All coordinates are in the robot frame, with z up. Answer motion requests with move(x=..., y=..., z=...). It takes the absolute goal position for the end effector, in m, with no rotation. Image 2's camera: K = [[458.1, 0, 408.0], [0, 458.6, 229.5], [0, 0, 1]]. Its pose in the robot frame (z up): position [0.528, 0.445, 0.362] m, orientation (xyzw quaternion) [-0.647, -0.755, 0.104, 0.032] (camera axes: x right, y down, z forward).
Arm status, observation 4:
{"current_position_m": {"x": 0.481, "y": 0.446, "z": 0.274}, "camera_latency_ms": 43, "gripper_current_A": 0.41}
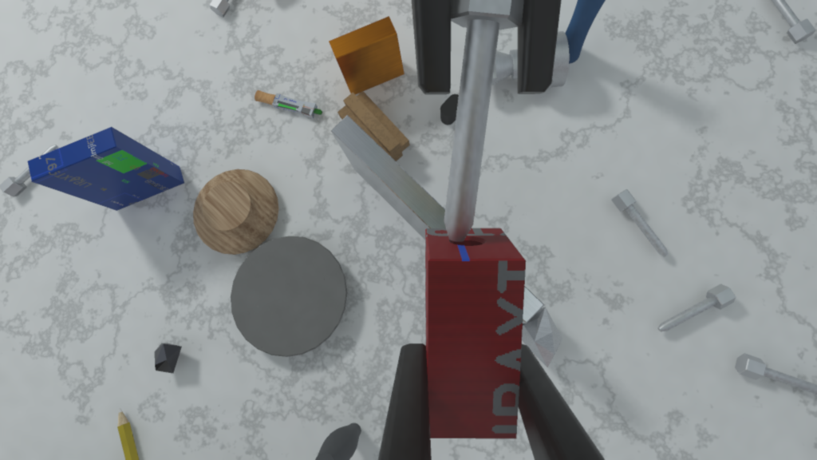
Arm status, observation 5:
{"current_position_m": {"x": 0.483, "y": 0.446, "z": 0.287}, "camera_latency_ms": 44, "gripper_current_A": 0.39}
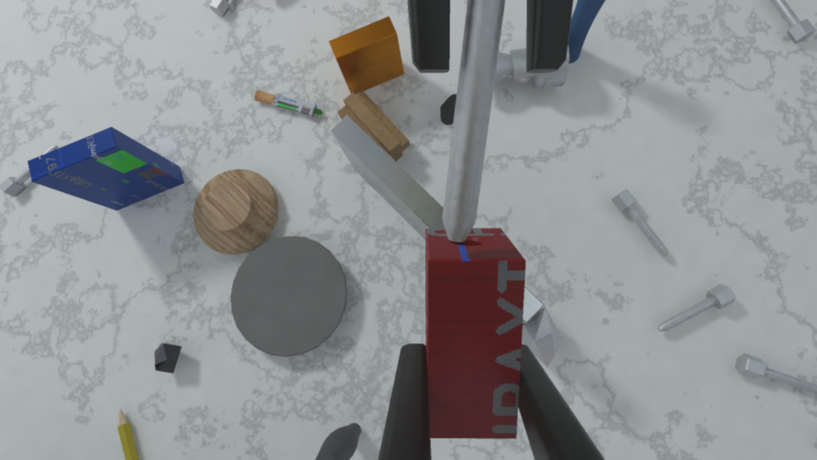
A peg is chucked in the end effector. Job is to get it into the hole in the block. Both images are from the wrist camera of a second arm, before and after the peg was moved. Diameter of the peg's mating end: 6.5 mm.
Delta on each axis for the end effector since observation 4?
{"x": 0.002, "y": 0.000, "z": 0.013}
